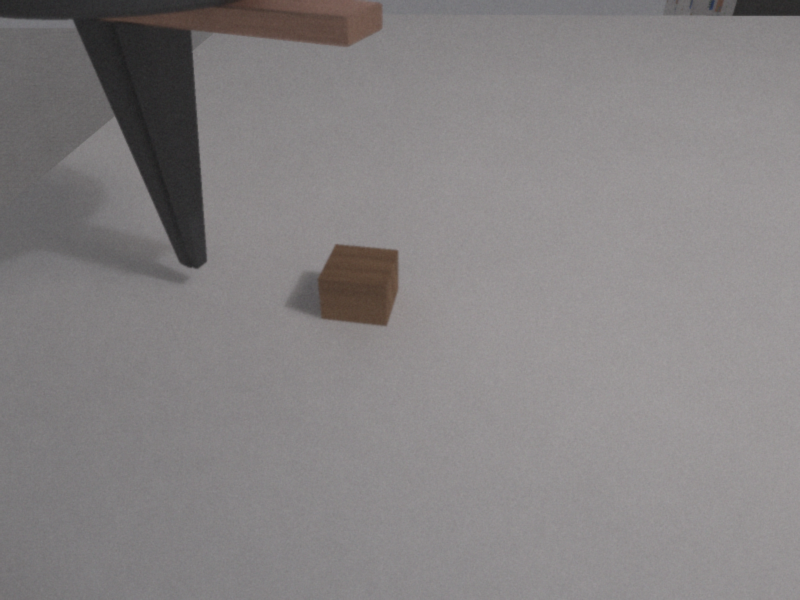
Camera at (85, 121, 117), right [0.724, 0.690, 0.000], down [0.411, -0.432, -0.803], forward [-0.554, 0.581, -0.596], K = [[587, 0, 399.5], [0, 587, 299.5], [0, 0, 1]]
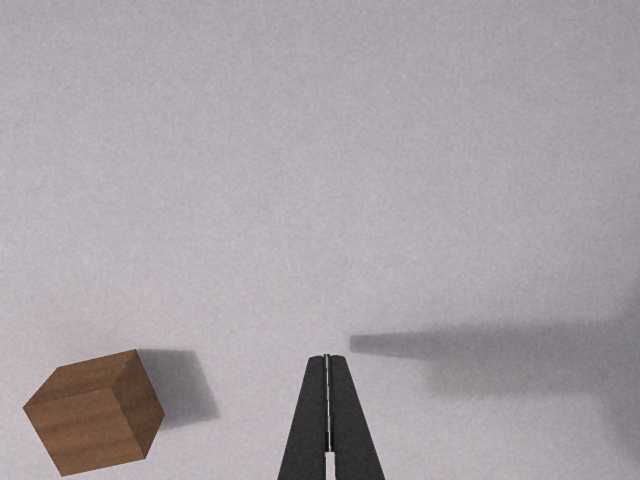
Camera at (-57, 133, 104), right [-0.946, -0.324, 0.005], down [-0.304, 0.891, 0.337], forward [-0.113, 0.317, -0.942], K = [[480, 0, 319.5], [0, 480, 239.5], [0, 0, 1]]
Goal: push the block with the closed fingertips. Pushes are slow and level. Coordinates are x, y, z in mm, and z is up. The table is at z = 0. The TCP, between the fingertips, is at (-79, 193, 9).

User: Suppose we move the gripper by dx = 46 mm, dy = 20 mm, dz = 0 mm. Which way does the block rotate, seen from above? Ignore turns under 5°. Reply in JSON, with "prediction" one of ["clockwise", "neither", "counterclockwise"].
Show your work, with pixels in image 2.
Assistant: The push goes from (327, 362) to (113, 378).
In image 2, it goes mostly left.
The center of mass is at (99, 411).
The push's line passes above the center of mass.
Pushing left, above the center of mass, turns it counterclockwise.
Answer: {"prediction": "counterclockwise"}
